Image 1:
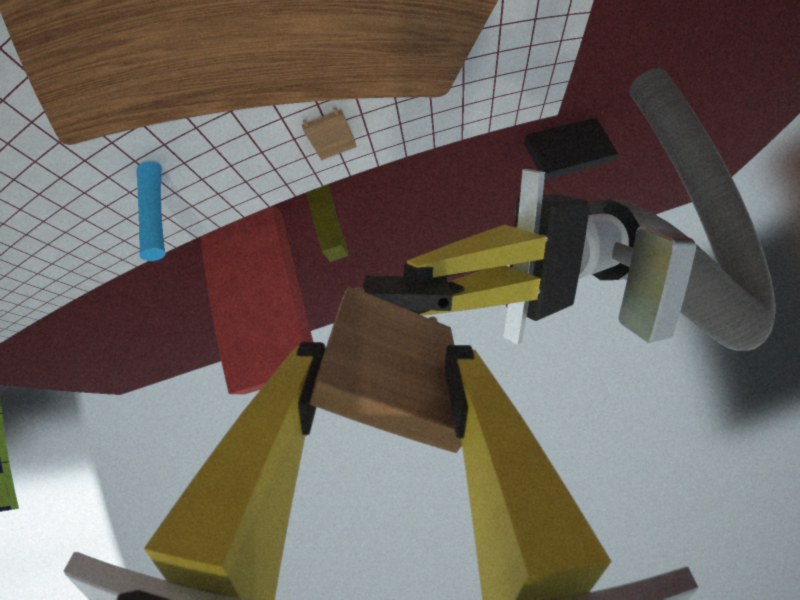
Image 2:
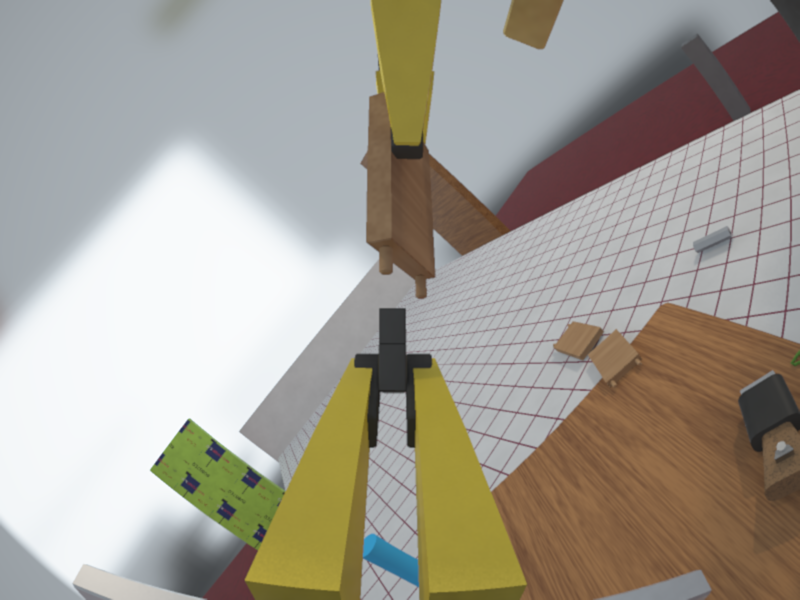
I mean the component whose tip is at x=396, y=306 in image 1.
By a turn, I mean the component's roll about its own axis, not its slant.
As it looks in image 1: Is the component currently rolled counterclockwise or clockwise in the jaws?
Clockwise
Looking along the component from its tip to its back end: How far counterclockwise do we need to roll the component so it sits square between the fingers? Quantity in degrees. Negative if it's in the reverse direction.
-22.5
